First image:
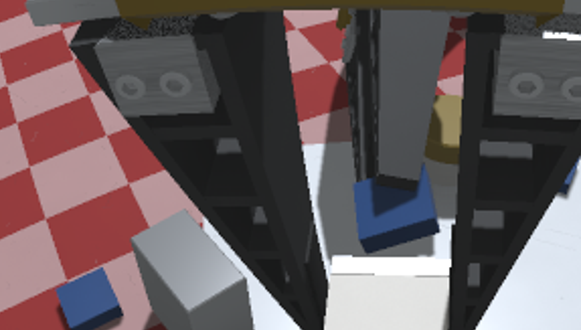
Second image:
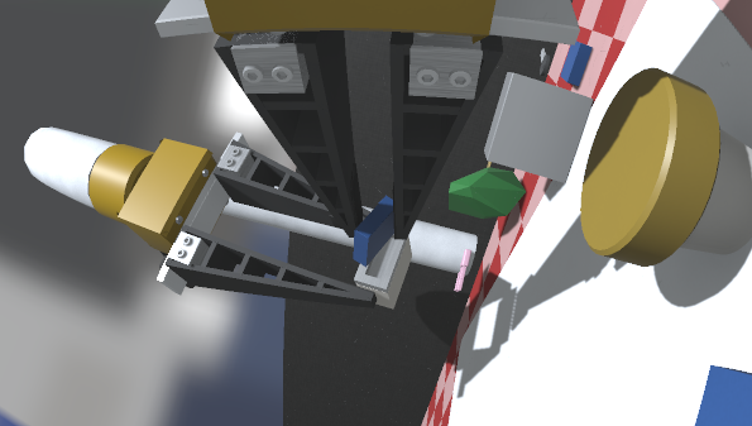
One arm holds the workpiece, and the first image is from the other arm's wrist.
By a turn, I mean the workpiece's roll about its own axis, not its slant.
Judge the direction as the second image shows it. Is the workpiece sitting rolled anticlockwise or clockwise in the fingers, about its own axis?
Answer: Clockwise
